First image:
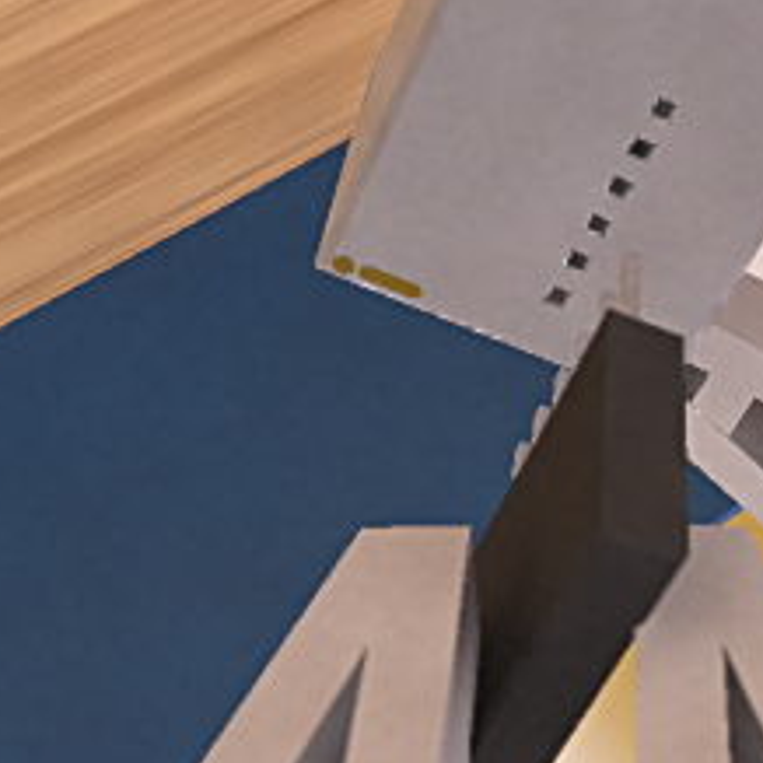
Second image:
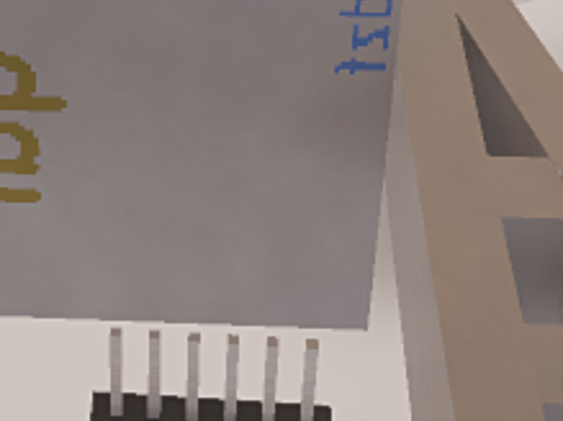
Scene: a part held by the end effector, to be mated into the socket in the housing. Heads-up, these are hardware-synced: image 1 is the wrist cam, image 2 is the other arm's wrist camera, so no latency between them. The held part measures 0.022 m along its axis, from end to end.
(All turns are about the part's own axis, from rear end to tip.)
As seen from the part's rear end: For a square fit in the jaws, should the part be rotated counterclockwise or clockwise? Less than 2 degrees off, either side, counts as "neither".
counterclockwise
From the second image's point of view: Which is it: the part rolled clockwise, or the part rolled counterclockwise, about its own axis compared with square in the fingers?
counterclockwise
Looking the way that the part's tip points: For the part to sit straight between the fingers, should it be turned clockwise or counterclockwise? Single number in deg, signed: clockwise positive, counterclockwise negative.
-26
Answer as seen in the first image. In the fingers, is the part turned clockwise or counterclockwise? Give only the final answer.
clockwise
